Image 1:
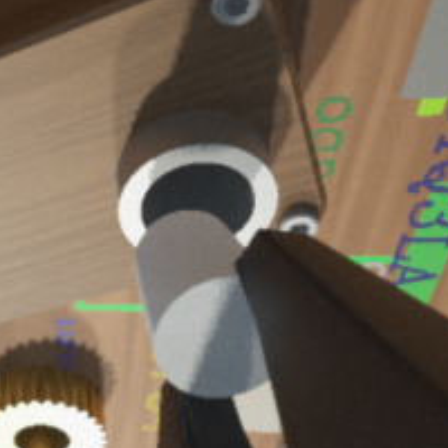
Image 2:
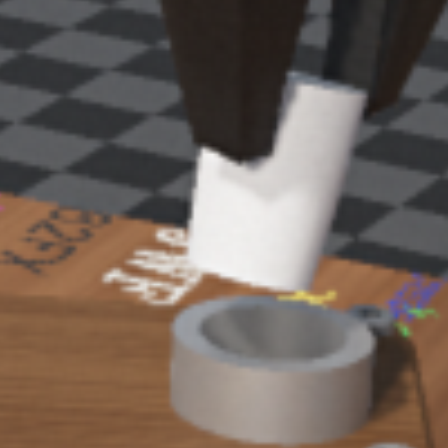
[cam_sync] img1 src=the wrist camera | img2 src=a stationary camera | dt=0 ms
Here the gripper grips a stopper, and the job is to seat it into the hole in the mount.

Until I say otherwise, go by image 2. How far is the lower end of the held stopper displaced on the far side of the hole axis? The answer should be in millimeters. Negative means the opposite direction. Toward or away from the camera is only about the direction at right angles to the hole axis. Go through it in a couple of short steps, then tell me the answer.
Image 2: leading end at (247, 274), hole at (273, 333)
Image 1: leading end at (183, 255), hole at (197, 207)
Let g be the gap along the axis, d the offset away from image 2's camera, and s the offset to the right in image 2
s ≈ -3.2 mm
In image 2 it looks 6.5 mm out along the axis: 0.93 g + 0.37 d = 6.5
In image 1 it looks 6.7 mm out along the axis: 0.65 g - 0.76 d - 0.06 s = 6.7
Solving: g = 7.8 mm, d = -1.9 mm
Final answer: -1.9
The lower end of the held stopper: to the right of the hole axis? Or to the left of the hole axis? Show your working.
Leading end at (247, 274), hole at (273, 333)
Gap along the axis ≈ 7.7 mm
Pushed straight in, it lands at (245, 336)
Its miss has a component of 27.9 px to the left
Scale that way ≈ 8.58 px/mm
Offset = 27.9 / 8.58 = 3.3 mm
Final answer: Left
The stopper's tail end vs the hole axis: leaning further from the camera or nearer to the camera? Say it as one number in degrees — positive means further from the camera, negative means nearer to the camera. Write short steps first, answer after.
If it were straight, the stopper would be seen about 69° from end-on
It's seen about 83° from end-on
Its tail end leans 83 - 69 = 14° further from the camera, so its leading end points nearer to the camera
Final answer: 14
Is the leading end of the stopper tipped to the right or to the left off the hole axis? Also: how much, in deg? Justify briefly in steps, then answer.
Leading end at (247, 274)
20 mm back along its center line: (285, 109)
If it were straight, that would be at (255, 112)
The difference has a component of 29.6 px to the right
At about 8.65 px/mm, that's 29.6 / 8.65 = 3.4 mm
Its tail end leans asin(3.4 / 20) = 10° that way, so its leading end points to the left
Final answer: 10° left
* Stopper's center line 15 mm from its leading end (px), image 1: (208, 304)
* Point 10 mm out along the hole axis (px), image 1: (205, 251)
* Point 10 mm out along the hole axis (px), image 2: (276, 253)
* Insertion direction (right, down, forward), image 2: [-0.01, 0.98, 0.20]
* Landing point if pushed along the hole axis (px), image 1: (178, 222)
